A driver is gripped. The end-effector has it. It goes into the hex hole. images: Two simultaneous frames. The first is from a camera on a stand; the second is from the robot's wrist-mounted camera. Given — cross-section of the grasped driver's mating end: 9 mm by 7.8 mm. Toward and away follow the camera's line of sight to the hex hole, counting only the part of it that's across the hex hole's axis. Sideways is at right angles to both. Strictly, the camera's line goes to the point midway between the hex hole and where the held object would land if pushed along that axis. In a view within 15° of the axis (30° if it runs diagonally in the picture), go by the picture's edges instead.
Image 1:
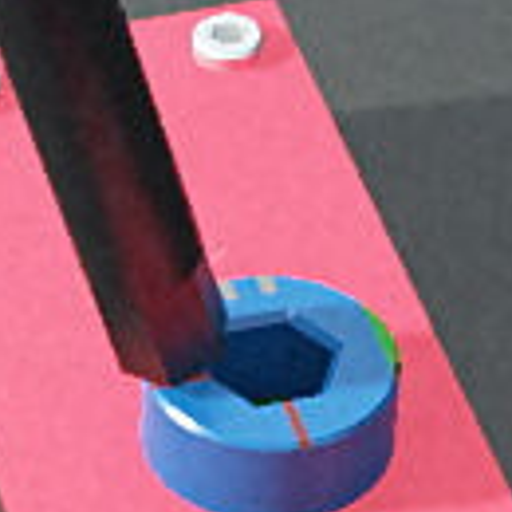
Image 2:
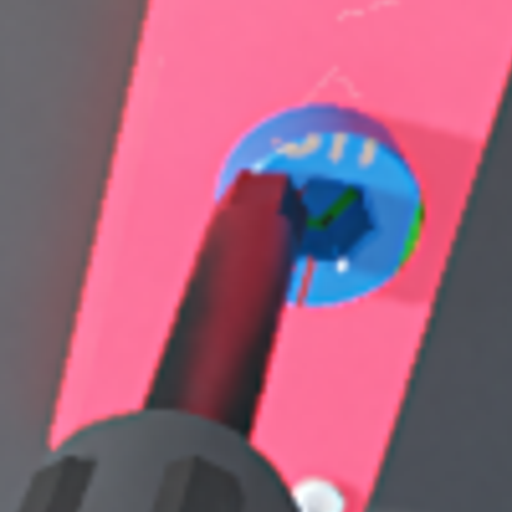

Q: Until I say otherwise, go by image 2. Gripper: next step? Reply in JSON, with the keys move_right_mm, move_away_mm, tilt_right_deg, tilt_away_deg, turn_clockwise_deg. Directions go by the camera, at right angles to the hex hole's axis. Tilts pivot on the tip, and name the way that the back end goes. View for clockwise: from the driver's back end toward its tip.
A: {"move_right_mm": 4.9, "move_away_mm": 5.0, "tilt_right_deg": 14, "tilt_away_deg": 9, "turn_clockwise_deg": 10}
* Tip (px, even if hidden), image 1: (176, 348)
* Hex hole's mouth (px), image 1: (271, 357)
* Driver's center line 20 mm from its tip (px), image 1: (107, 160)
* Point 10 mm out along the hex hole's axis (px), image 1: (277, 254)
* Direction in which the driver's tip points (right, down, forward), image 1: [0.30, 0.60, 0.75]
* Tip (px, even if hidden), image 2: (262, 206)
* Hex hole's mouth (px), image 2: (325, 224)
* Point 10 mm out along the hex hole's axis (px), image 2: (346, 272)
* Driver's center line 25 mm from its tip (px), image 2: (227, 319)
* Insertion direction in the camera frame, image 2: [0.03, -0.51, 0.86]
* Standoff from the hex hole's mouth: 1 mm
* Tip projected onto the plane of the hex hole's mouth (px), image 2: (260, 201)
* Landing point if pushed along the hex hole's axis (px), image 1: (175, 360)
